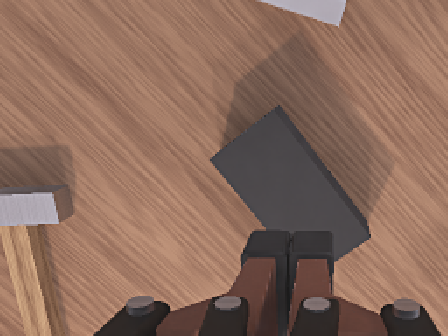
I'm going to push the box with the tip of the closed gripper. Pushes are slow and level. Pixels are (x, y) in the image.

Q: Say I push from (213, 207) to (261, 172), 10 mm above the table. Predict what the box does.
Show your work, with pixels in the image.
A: In the image, it goes mostly right.
The center of mass is at (293, 192).
The push's line passes above the center of mass.
Pushing right, above the center of mass, turns it clockwise.
Answer: It slides, and turns clockwise by about 30° (seen from above).
